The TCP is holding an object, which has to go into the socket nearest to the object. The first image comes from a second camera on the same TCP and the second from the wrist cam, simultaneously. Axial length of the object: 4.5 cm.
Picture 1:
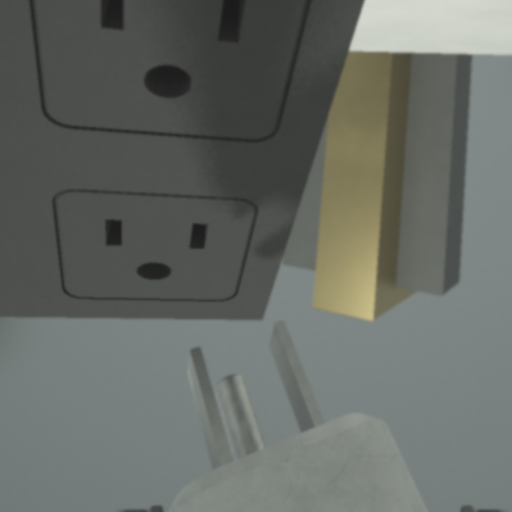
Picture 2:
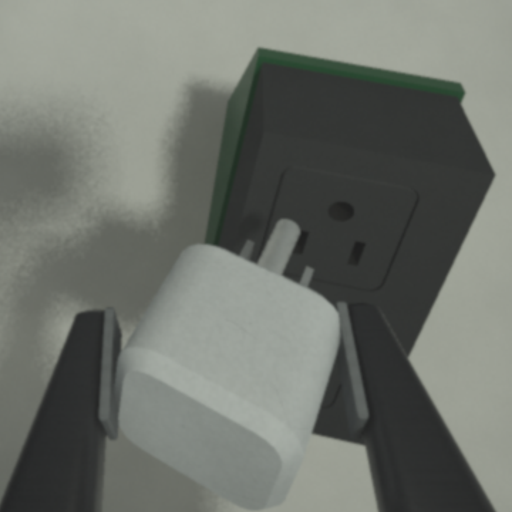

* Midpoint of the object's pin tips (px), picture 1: [232, 362]
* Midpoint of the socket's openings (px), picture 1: [155, 252]
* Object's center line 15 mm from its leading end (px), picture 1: [265, 465]
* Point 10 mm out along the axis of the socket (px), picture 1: [147, 313]
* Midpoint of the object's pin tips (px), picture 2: [282, 246]
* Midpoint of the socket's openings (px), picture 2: [334, 231]
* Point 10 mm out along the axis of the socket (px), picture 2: [338, 263]
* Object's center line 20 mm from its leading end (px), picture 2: [249, 320]
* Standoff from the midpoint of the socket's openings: 15 mm
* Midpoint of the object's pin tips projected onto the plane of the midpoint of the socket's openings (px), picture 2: [280, 200]
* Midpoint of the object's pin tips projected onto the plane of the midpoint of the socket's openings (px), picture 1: [234, 273]
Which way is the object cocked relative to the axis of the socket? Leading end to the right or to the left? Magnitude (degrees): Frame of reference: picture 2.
19 degrees right
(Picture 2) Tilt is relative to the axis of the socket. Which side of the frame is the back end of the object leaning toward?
Left
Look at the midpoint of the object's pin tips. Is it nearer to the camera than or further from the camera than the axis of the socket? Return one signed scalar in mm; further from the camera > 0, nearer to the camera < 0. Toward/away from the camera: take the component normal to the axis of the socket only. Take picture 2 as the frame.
-10
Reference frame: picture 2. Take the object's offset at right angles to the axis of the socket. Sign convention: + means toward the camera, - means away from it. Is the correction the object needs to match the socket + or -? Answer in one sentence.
The correction is -.
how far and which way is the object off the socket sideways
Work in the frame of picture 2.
11 mm left
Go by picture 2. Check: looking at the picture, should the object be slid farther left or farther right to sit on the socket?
Farther right
